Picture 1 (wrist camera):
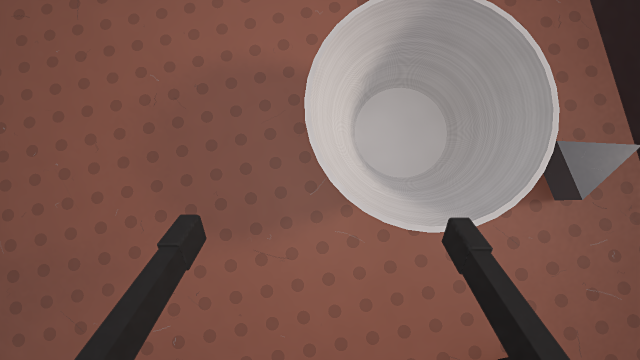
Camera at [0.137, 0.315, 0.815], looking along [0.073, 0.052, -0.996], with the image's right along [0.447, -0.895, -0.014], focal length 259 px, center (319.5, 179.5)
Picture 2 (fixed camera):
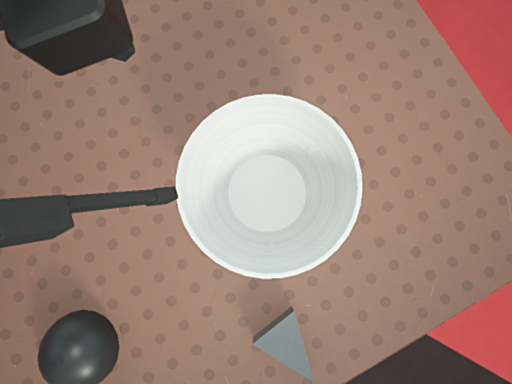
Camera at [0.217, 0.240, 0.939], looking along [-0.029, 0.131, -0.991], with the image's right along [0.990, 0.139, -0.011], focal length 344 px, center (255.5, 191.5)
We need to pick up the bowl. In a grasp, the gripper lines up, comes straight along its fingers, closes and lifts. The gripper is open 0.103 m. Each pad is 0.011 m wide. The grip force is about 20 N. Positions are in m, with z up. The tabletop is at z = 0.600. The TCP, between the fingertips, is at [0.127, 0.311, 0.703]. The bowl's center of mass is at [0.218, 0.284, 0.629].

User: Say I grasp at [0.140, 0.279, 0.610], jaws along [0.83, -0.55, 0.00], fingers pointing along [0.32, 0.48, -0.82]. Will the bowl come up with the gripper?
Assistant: No.
